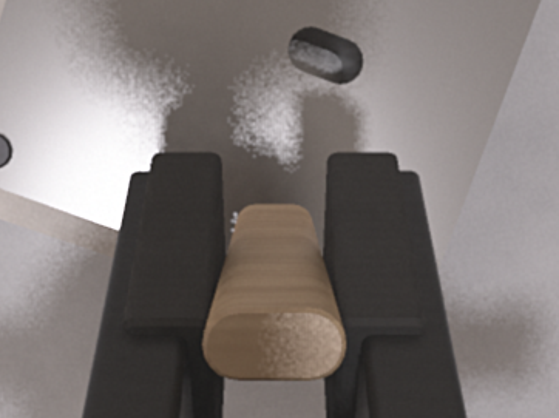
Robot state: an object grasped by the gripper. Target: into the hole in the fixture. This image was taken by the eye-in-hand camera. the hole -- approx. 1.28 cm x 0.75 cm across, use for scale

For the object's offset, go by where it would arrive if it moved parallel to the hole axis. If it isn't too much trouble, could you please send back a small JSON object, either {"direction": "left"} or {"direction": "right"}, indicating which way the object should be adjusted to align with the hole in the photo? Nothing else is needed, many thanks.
{"direction": "right"}
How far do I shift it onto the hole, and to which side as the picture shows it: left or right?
9.9 mm to the right
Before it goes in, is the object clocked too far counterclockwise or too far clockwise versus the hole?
counterclockwise
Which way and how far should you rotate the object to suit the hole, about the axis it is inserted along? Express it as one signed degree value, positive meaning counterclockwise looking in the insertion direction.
-20°
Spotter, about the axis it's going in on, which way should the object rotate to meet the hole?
Clockwise
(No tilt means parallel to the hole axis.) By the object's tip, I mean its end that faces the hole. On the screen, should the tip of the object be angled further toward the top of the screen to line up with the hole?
No
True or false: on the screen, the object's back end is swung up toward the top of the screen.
False
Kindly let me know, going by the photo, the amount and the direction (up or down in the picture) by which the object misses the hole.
Down, 26.0 mm
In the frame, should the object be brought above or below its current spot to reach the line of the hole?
Above
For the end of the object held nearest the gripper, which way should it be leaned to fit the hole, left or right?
right
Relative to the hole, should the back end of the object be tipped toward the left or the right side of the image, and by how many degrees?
Toward the right side, 5 degrees
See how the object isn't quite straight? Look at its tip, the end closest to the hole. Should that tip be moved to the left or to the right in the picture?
Left
